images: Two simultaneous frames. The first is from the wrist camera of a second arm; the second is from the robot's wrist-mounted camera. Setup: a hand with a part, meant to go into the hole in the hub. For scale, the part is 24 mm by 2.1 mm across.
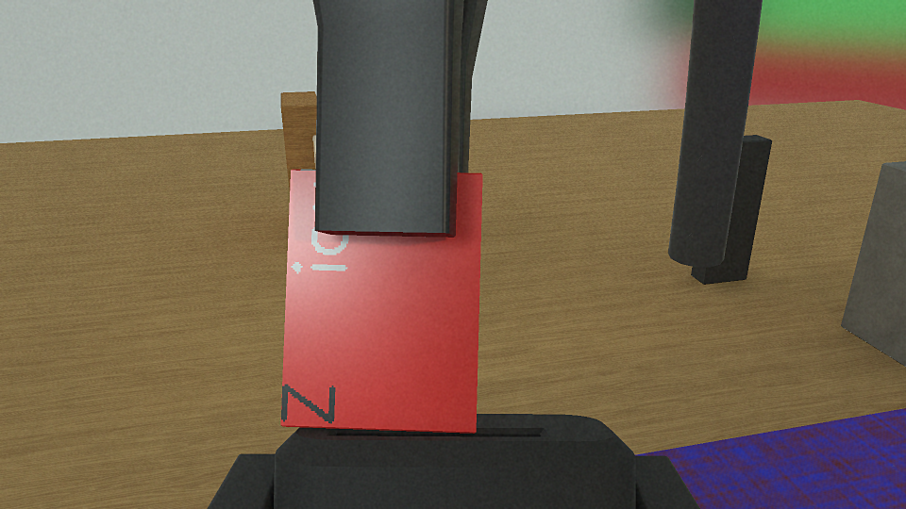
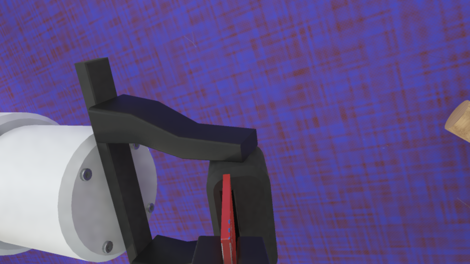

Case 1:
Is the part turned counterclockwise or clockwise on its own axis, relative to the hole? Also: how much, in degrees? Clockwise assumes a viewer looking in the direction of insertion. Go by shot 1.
3° clockwise
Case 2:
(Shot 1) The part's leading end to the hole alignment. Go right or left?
right
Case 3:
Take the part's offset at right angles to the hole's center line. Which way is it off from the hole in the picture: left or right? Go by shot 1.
Left
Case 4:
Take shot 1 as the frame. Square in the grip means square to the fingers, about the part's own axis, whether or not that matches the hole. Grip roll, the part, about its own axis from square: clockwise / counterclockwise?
counterclockwise
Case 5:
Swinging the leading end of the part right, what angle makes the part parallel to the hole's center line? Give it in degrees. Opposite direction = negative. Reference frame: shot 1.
1
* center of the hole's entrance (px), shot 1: (438, 431)
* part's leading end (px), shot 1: (379, 428)
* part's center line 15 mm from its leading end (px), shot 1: (383, 307)
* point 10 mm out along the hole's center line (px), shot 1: (439, 350)
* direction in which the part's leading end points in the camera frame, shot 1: [-0.03, 1.00, -0.05]
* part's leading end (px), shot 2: (229, 206)
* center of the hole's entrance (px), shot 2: (232, 225)
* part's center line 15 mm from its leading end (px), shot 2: (229, 235)
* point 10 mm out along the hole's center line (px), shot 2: (232, 244)
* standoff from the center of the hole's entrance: 0.4 mm
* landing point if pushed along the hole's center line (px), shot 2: (229, 206)
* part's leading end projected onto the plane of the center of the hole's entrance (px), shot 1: (379, 431)
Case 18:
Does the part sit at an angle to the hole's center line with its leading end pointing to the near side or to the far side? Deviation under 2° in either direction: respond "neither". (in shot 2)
neither
